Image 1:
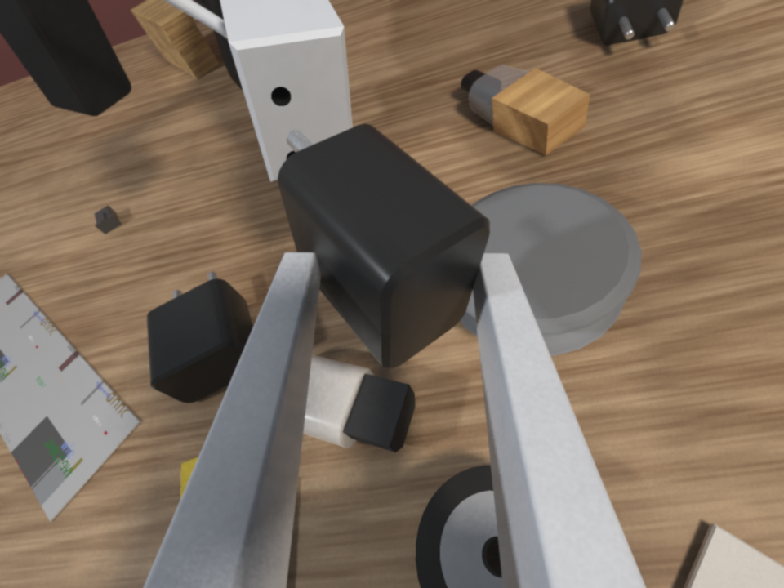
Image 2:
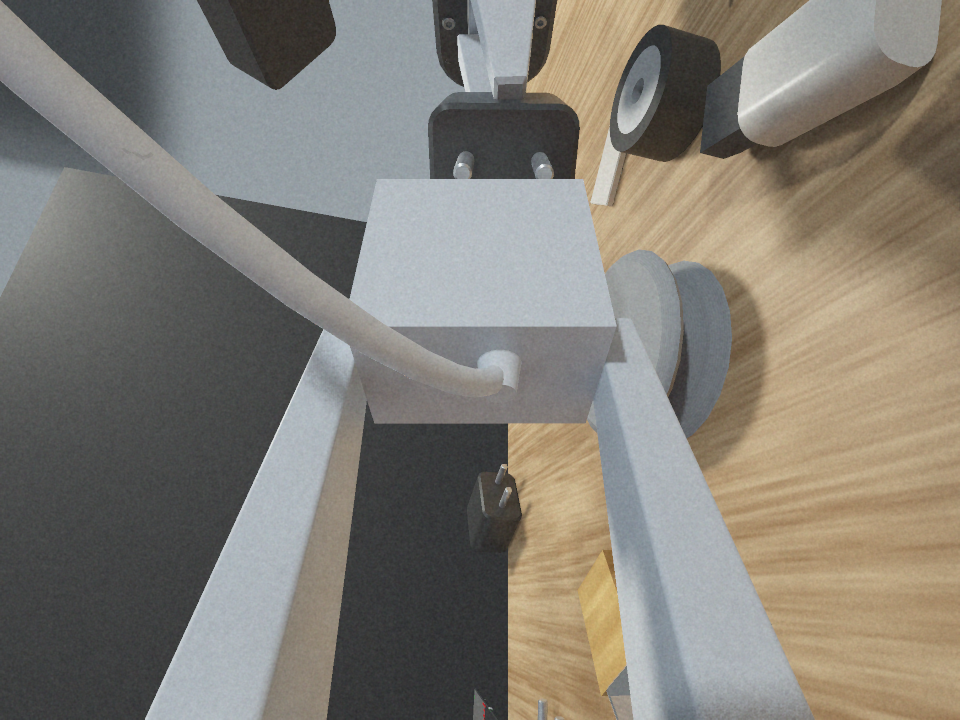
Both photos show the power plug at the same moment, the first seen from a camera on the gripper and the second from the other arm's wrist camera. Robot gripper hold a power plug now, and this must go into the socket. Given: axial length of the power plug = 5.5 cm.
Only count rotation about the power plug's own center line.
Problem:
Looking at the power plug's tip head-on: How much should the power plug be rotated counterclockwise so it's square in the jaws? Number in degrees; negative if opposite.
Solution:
-1
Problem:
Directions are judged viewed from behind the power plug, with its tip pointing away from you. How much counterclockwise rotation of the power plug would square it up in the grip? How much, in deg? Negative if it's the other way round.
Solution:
1
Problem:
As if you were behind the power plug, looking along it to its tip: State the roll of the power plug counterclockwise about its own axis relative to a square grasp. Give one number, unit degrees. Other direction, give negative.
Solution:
-1
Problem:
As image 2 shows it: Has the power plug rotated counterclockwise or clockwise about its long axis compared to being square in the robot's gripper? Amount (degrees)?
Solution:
Counterclockwise, 1 degree
